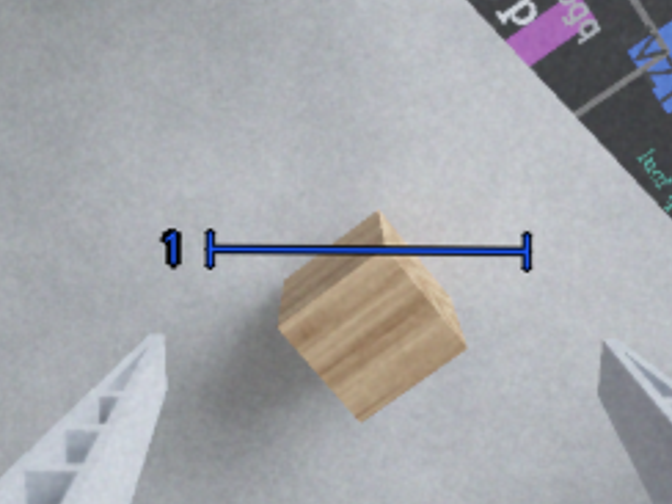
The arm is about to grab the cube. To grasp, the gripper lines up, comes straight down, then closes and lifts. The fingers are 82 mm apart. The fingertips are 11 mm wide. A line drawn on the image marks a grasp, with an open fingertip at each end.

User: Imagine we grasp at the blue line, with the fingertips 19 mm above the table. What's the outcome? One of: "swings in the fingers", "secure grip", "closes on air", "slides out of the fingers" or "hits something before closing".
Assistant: slides out of the fingers
